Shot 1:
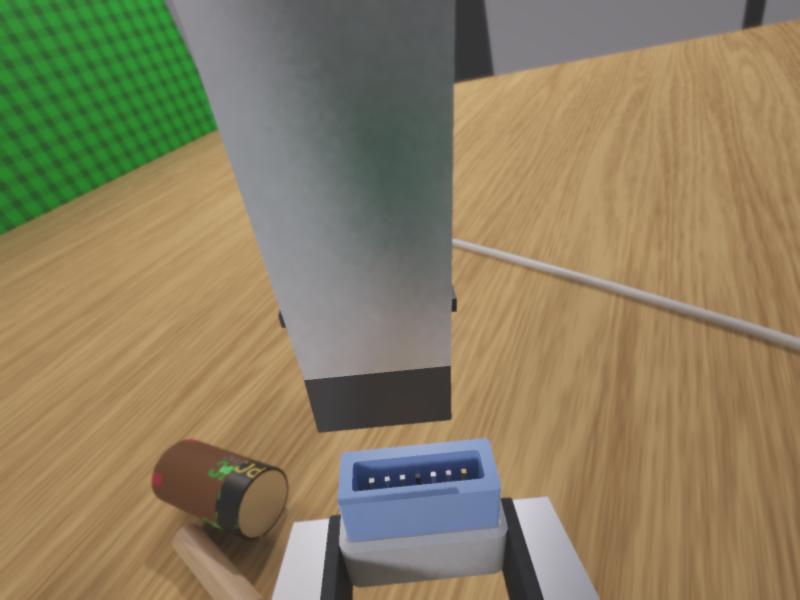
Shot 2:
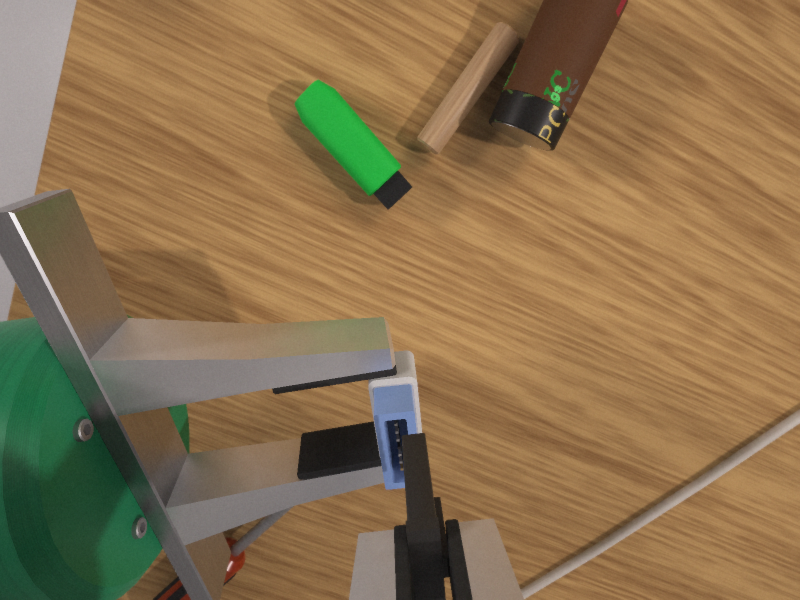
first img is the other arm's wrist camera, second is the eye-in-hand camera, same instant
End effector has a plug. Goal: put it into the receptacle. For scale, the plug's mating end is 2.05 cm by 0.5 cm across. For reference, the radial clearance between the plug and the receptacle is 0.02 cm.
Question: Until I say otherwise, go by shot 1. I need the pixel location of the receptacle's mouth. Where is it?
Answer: [417, 469]
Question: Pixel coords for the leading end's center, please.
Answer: [384, 415]
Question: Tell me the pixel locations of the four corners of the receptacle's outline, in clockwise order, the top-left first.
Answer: [353, 462], [478, 449], [485, 478], [351, 491]
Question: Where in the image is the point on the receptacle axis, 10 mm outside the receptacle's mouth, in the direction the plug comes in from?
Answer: [413, 428]
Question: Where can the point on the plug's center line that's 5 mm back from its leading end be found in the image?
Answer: [381, 392]
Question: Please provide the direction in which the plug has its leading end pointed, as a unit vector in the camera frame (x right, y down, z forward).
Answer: [0.07, 0.84, 0.55]
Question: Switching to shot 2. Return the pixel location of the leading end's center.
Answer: [417, 467]
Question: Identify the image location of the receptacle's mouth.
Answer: [399, 452]
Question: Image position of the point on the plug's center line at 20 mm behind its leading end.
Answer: [426, 556]
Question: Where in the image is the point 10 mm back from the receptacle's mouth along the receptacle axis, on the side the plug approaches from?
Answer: [401, 486]
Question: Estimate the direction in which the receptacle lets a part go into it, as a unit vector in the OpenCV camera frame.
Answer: [-0.06, -0.45, 0.89]
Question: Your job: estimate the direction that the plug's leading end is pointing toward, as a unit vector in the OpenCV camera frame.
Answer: [-0.06, -0.45, 0.89]
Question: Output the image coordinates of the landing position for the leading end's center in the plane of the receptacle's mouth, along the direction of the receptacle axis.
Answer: [414, 437]
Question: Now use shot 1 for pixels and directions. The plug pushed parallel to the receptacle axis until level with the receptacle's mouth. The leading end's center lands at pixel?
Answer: [390, 451]
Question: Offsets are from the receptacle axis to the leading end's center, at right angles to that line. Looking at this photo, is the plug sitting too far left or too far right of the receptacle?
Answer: It's sitting too far left.
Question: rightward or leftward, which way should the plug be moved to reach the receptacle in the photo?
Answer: rightward
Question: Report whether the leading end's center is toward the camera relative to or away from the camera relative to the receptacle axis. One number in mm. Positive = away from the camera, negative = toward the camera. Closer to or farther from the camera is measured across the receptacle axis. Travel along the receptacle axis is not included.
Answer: 4
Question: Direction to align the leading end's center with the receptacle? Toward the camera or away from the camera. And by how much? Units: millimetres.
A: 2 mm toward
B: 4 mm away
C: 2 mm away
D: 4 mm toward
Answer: D
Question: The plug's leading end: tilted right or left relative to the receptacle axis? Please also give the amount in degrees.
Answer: 0°
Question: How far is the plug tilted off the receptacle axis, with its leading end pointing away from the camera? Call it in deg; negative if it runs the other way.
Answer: 0
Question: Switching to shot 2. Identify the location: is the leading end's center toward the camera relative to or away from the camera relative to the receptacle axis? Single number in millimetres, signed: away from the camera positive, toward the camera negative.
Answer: -4
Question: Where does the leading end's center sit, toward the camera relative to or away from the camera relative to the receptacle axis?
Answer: toward
